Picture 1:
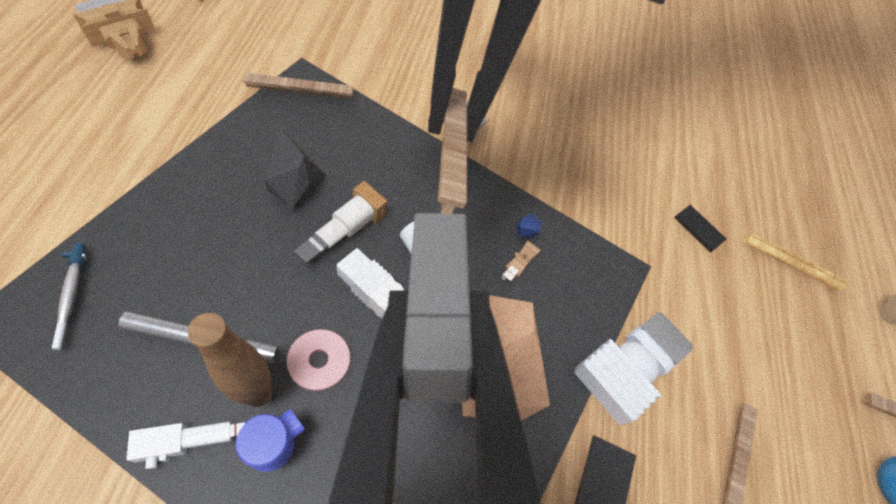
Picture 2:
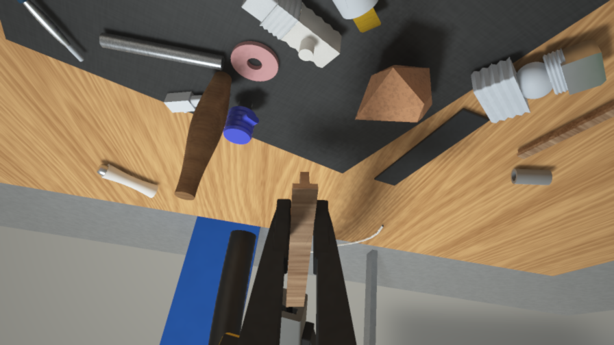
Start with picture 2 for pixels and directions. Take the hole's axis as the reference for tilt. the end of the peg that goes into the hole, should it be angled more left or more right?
right
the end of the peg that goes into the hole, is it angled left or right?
left
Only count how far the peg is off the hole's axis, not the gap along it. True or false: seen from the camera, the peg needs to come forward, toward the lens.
False
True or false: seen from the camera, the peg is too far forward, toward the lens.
True
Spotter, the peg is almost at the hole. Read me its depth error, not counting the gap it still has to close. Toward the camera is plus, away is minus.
+2.3 mm
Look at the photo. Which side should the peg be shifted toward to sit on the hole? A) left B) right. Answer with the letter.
A
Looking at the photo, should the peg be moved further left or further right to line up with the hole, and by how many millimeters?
Further left, 2.4 mm
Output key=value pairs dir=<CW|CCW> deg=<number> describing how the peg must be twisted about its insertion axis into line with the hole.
dir=CW deg=16.6
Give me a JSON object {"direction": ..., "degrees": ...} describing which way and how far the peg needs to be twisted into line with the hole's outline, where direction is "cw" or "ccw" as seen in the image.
{"direction": "cw", "degrees": 16.6}
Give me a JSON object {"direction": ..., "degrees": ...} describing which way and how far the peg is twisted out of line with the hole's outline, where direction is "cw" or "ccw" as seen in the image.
{"direction": "ccw", "degrees": 16.6}
